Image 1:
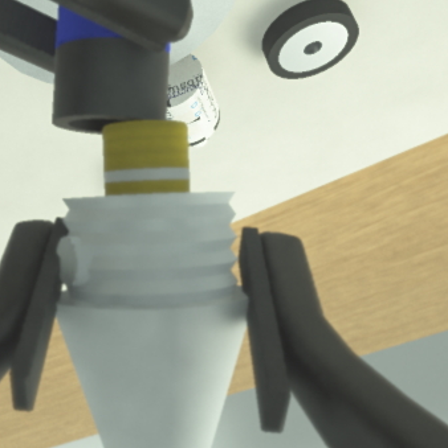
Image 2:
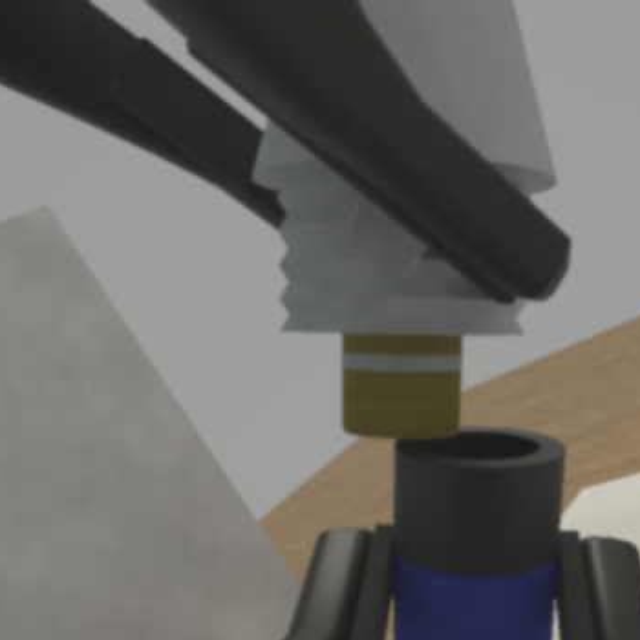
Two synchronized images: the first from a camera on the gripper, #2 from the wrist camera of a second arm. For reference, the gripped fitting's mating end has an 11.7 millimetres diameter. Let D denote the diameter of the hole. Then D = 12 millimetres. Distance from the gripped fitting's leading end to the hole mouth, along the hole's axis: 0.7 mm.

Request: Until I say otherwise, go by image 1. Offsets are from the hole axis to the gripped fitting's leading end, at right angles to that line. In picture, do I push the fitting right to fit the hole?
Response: No
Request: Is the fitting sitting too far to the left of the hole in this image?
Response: No
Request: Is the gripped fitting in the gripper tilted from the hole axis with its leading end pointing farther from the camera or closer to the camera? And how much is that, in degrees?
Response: 3° closer
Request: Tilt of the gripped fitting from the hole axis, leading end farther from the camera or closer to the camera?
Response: closer
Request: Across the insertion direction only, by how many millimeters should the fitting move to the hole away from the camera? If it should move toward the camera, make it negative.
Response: +6.1 mm
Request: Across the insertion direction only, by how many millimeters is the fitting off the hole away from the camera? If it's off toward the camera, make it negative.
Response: -6.1 mm
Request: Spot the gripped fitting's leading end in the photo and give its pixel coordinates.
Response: (144,125)
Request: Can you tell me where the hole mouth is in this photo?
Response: (108,126)
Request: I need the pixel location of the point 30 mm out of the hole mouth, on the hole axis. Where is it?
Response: (97,330)
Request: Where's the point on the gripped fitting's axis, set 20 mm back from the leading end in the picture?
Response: (150,271)
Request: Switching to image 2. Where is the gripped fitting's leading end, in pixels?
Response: (400,432)
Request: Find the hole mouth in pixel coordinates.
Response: (479,444)
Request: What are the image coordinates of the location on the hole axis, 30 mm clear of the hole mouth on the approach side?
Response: (492,102)
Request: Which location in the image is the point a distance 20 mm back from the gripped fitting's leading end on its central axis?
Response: (404,218)
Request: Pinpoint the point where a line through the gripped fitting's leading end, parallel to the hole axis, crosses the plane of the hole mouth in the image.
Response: (400,439)
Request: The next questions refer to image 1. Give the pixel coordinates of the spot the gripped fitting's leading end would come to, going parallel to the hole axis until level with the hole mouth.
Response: (144,120)
